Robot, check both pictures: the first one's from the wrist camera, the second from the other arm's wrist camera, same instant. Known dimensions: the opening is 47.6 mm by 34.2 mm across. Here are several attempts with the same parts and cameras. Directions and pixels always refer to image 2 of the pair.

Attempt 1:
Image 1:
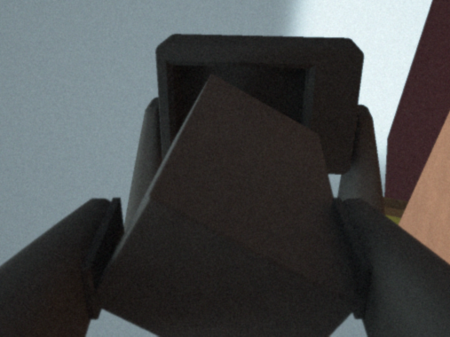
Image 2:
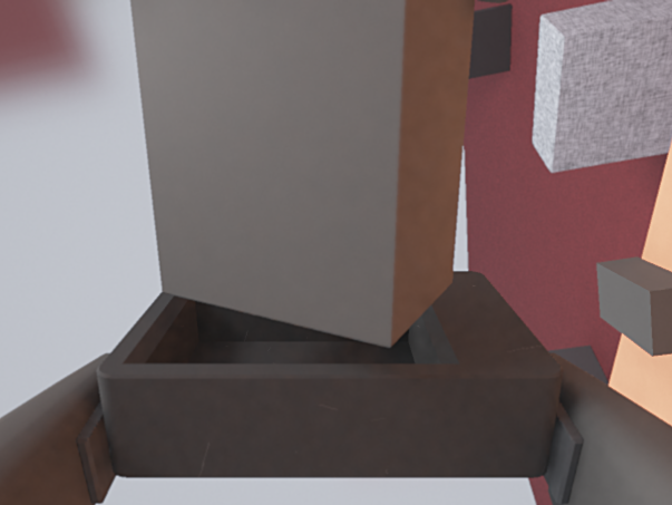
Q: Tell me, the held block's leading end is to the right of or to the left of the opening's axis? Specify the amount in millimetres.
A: 2.4 mm right
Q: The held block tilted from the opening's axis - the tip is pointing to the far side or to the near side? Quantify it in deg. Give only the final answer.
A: 0.0°
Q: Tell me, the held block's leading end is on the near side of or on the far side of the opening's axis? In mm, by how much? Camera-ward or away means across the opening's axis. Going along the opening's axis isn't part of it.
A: 5.6 mm to the near side
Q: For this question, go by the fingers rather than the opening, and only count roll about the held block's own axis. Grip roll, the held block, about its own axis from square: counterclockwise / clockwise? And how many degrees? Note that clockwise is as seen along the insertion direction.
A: 28.9° clockwise
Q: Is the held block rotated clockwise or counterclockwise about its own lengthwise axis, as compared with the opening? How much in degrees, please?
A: 28.9° clockwise
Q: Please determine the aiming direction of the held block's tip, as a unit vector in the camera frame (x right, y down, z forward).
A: [0.00, 0.95, 0.32]

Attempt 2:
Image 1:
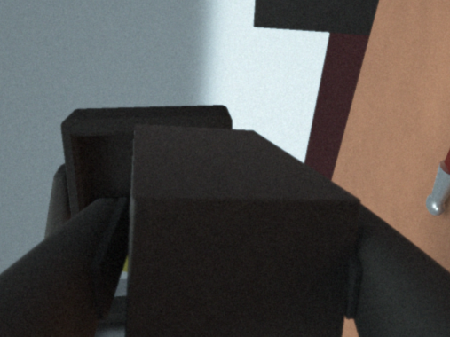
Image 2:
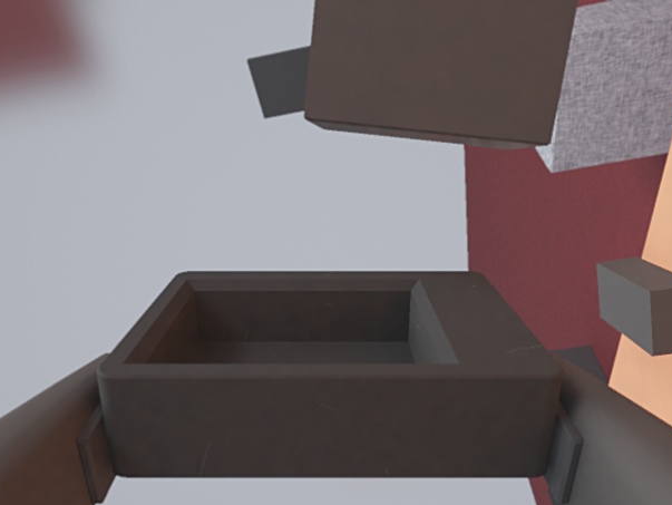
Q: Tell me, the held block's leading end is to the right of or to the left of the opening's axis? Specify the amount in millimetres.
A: 22.5 mm right
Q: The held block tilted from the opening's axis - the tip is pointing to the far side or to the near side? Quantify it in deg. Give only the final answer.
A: 6.9° to the near side
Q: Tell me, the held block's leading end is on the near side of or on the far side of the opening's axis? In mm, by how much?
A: 16.2 mm to the far side
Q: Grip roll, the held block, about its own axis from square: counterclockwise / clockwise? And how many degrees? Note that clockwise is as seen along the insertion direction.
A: 4.9° clockwise
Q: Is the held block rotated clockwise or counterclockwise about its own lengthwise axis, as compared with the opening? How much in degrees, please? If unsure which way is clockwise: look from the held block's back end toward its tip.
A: 6.3° clockwise
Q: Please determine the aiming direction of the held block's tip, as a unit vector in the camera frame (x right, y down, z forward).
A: [-0.11, 0.97, 0.21]

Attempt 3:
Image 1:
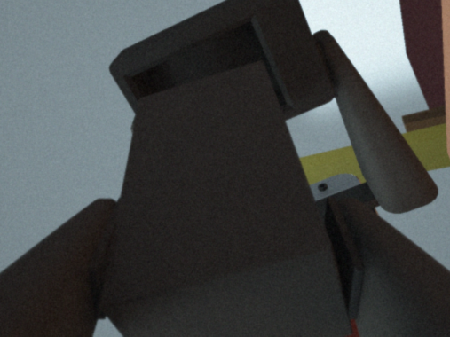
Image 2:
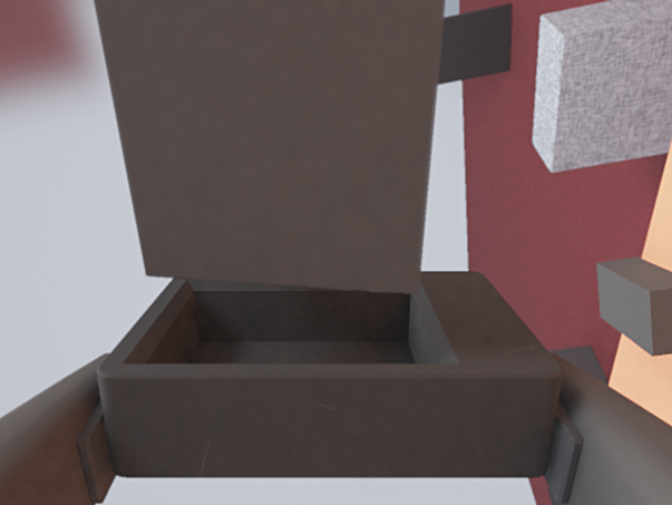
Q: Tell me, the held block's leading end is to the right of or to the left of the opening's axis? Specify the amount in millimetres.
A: 0.1 mm left
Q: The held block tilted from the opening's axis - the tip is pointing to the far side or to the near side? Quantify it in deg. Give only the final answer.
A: 9.2° to the far side
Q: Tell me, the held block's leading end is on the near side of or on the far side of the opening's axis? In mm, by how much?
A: 3.0 mm to the near side
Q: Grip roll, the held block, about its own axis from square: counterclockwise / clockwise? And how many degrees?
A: 17.1° counterclockwise
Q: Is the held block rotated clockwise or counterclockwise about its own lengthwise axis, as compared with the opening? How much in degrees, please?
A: 7.5° clockwise
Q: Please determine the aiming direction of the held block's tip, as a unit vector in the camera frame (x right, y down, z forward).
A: [0.00, 0.88, 0.47]
